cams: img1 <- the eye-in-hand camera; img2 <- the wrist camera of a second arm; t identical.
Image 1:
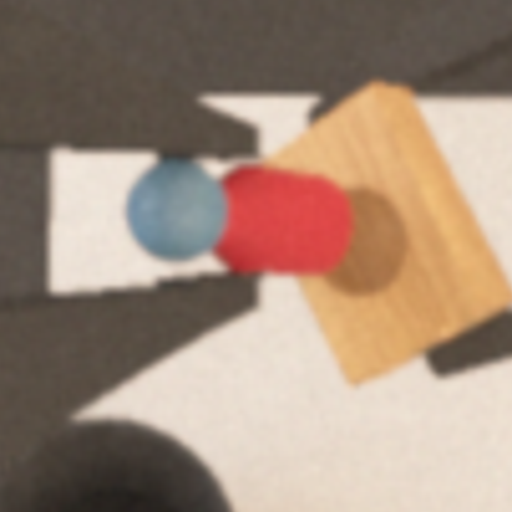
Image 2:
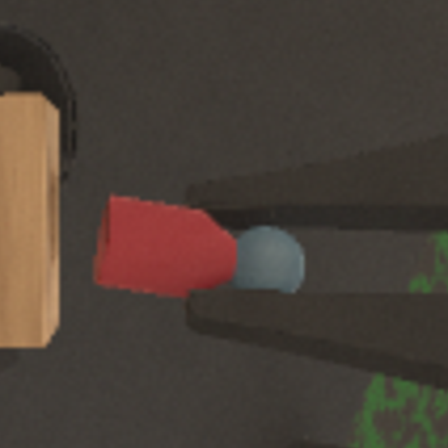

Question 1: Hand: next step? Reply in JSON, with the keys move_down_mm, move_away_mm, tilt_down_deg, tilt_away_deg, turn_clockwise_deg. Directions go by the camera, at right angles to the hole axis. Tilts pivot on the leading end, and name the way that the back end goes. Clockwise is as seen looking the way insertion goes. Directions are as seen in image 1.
{"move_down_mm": 3.5, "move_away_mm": -3.5, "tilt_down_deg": 6, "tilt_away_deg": -10, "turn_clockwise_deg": 0}
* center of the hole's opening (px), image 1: [358, 242]
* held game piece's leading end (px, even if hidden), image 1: [314, 225]
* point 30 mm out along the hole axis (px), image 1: [270, 249]
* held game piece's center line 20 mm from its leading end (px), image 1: [234, 217]
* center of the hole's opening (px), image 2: [53, 216]
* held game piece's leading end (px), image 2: [102, 239]
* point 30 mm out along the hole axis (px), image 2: [209, 215]
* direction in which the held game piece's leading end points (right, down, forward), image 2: [-0.96, -0.17, -0.23]
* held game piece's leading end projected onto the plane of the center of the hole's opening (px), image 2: [54, 239]
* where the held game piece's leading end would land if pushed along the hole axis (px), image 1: [339, 224]
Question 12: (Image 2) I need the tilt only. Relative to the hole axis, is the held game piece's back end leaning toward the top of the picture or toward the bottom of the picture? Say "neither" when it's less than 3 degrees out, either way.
down
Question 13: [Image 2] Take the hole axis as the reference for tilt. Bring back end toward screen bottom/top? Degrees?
Toward screen top, 9.6°
